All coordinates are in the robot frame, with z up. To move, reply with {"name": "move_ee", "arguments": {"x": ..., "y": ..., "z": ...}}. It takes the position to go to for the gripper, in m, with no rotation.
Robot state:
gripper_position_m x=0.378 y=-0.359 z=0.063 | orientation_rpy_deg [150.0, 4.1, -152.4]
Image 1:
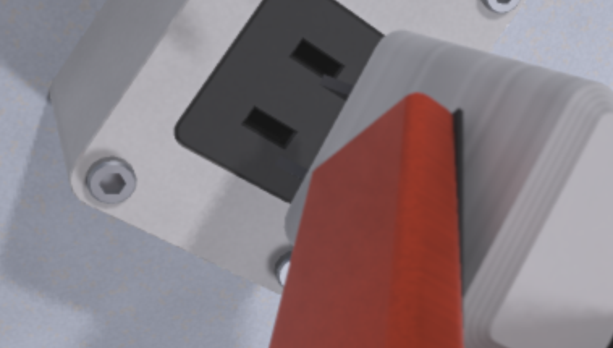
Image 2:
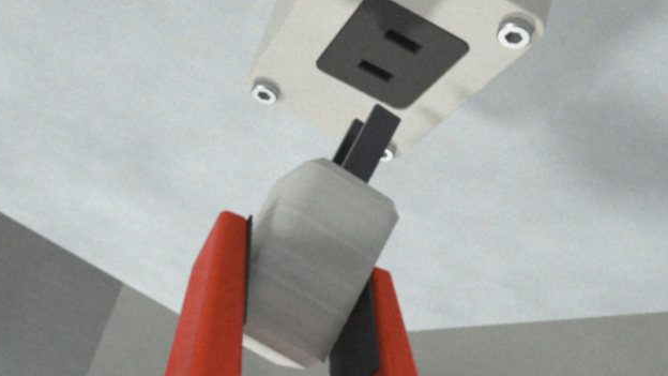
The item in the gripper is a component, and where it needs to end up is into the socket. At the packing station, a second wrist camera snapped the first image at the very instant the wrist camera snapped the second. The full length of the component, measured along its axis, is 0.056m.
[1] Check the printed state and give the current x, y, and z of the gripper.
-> x=0.378 y=-0.359 z=0.063
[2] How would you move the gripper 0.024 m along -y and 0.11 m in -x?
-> {"name": "move_ee", "arguments": {"x": 0.268, "y": -0.383, "z": 0.063}}
